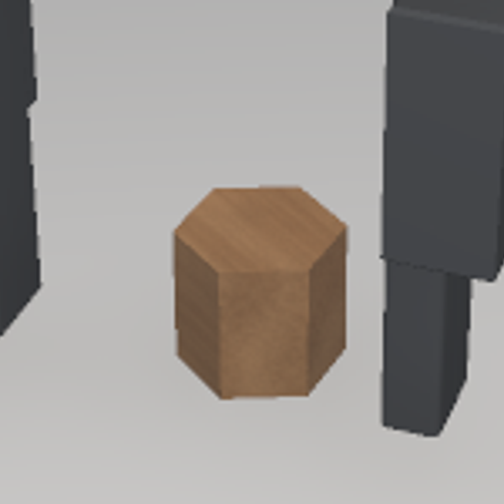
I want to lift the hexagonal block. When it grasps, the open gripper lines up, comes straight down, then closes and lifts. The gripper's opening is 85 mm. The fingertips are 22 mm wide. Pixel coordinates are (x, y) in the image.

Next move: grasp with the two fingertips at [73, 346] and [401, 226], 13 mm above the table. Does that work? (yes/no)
yes
